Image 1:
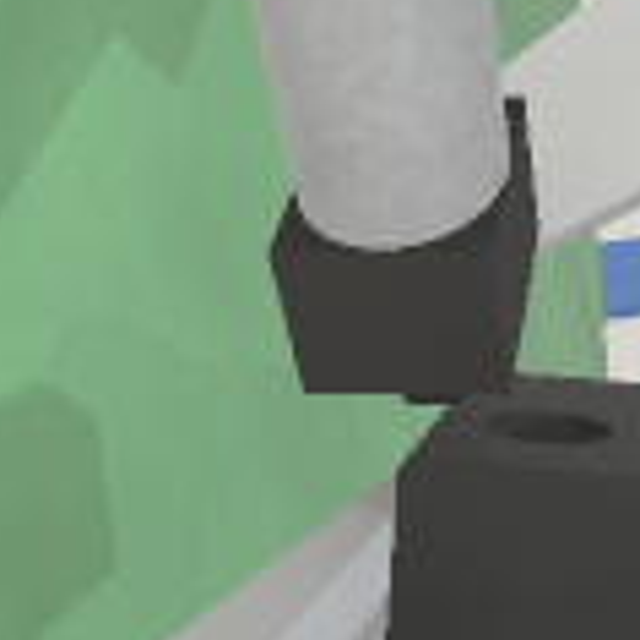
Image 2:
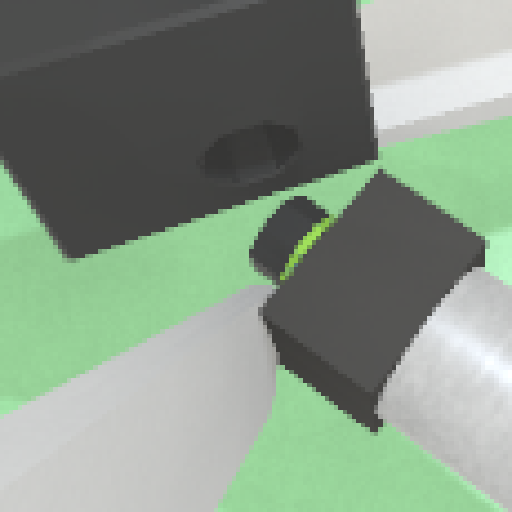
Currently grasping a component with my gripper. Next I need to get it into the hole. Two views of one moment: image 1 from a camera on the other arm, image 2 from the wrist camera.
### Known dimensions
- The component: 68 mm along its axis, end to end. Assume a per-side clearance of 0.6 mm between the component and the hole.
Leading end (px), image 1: (439,369)
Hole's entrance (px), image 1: (549,427)
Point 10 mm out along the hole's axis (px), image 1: (558,301)
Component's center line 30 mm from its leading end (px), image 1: (382,48)
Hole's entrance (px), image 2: (252,155)
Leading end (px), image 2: (275,229)
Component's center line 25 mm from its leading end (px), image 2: (473,369)
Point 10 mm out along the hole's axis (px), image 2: (278,241)
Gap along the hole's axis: 4 mm
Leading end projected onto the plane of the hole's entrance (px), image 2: (266,198)
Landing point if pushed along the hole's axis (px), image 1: (436,417)

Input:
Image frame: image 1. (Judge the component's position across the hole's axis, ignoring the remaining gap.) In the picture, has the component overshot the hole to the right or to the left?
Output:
It has overshot to the left.

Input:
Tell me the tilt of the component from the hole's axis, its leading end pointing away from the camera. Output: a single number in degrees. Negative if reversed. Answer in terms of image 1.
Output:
33.3

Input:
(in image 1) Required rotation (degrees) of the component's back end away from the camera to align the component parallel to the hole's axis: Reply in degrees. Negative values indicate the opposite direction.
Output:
33.3

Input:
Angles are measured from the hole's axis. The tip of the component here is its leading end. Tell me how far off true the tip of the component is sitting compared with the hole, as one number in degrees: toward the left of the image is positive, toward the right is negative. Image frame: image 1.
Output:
-8.9°

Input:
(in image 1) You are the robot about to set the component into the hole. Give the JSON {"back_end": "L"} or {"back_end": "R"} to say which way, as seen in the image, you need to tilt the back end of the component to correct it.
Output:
{"back_end": "R"}

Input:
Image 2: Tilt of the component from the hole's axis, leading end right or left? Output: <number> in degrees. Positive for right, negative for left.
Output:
-34.0

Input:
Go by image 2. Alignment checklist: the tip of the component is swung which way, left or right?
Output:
left
